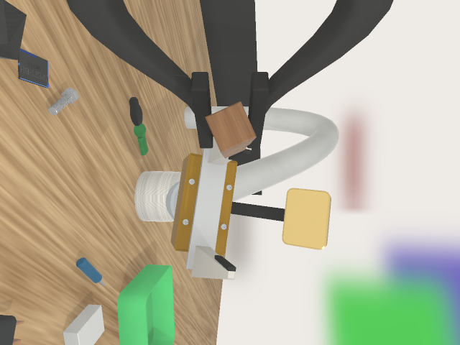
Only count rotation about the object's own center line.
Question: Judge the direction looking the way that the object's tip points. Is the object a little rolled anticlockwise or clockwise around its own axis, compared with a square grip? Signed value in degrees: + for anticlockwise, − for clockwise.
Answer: +24

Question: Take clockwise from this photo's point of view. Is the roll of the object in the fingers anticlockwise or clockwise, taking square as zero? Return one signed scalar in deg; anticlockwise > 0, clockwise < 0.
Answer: +24

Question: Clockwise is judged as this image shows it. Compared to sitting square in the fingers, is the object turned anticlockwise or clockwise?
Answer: Anticlockwise

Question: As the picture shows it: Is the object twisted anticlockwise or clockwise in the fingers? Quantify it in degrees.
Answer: Anticlockwise, 24 degrees
